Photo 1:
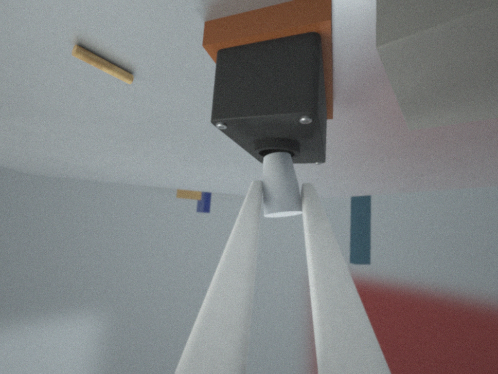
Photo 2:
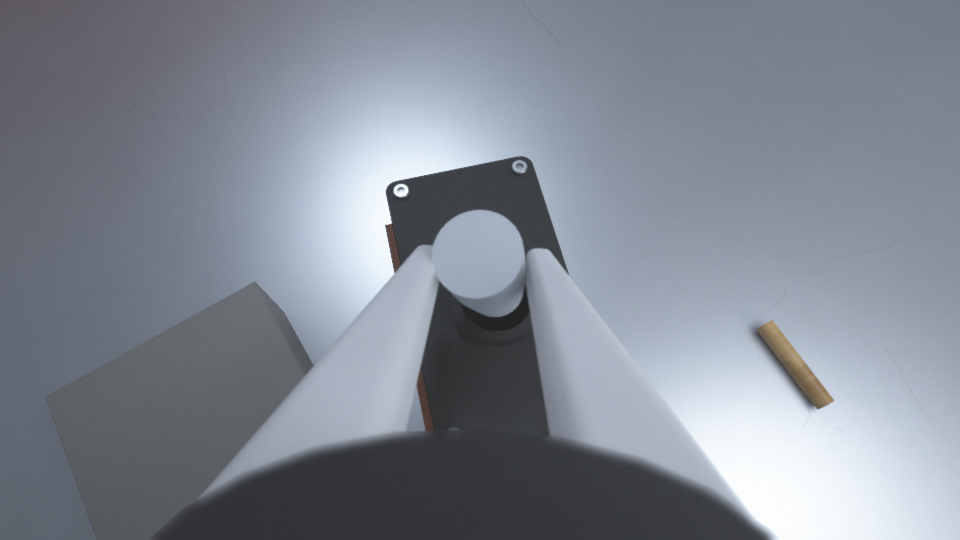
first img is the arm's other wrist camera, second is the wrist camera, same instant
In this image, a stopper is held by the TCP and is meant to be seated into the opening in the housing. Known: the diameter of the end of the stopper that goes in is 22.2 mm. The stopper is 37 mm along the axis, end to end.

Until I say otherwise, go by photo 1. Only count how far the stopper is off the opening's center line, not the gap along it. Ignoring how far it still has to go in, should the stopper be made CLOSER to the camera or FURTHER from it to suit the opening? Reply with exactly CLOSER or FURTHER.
CLOSER
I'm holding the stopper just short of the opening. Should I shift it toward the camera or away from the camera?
I should shift it toward the camera.
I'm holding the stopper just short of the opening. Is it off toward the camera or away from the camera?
It's off away from the camera.
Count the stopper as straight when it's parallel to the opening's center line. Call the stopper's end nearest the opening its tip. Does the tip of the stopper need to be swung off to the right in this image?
Yes.
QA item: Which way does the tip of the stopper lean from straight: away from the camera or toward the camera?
The tip leans 6.2° away from the camera.
